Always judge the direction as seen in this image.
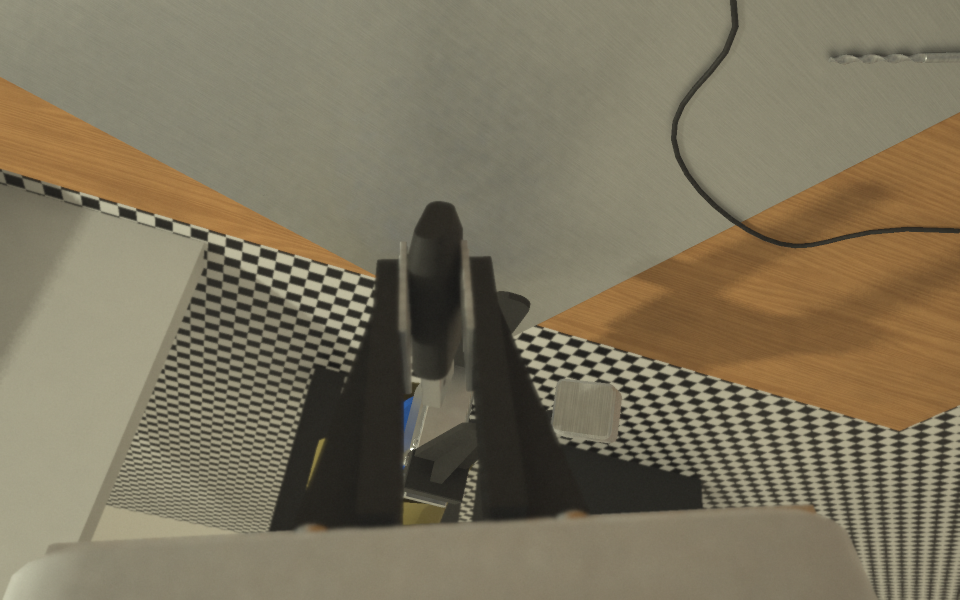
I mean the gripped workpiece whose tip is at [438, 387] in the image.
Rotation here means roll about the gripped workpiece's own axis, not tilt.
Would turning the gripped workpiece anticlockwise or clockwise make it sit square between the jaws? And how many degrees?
anticlockwise, 18 degrees
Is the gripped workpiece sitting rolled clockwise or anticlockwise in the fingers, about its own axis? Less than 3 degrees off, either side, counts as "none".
clockwise
